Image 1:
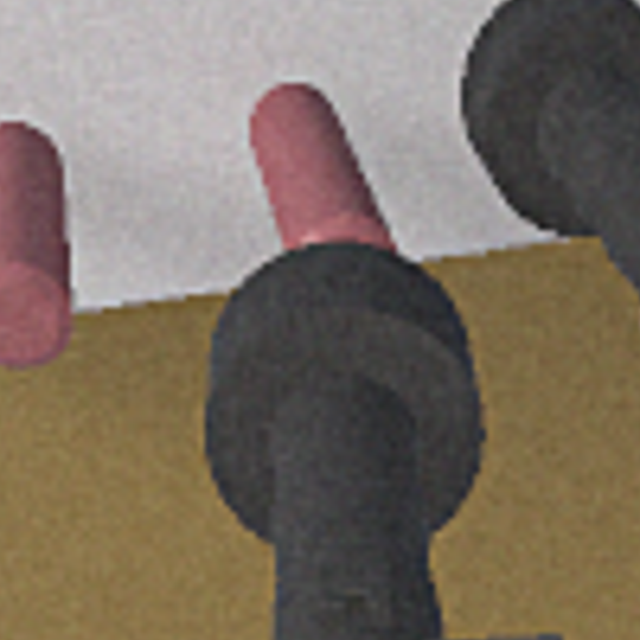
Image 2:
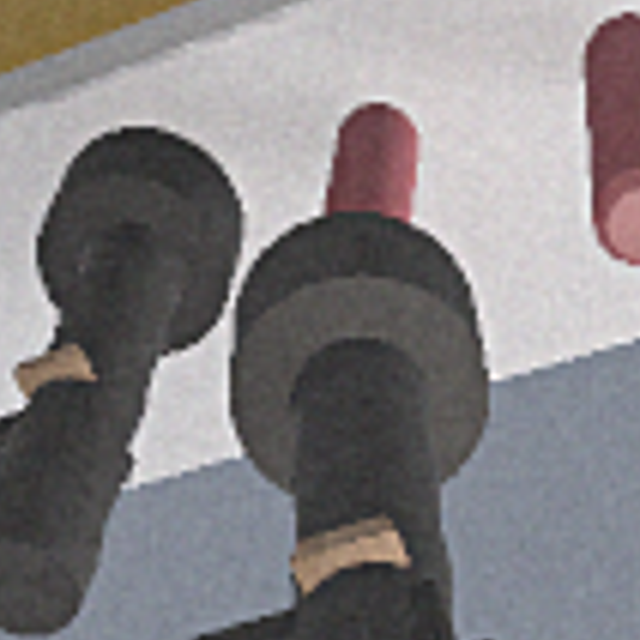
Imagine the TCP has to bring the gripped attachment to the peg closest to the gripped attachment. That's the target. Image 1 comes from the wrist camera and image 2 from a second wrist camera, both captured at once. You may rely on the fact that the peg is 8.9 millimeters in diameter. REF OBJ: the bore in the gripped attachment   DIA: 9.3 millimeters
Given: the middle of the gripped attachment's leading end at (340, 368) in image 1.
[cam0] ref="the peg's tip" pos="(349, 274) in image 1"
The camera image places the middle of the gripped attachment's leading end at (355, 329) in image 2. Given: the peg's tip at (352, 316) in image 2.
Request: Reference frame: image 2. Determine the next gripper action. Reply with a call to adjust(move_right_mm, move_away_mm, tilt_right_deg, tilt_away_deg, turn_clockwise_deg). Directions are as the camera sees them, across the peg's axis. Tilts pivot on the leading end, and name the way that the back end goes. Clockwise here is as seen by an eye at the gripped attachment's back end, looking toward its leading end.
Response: adjust(-0.5, 4.2, -6, 4, 0)
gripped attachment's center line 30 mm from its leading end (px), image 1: (353, 575)
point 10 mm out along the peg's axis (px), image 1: (368, 324)
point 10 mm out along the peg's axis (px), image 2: (343, 374)
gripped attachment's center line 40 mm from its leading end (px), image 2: (373, 610)
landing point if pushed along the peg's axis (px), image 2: (363, 274)
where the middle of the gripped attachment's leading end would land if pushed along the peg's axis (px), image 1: (324, 319)
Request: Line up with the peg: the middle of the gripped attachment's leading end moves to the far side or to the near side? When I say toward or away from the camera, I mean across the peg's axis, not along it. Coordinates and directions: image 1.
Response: near side
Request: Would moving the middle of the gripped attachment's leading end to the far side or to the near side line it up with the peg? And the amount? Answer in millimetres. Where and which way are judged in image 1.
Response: near side, 3 mm
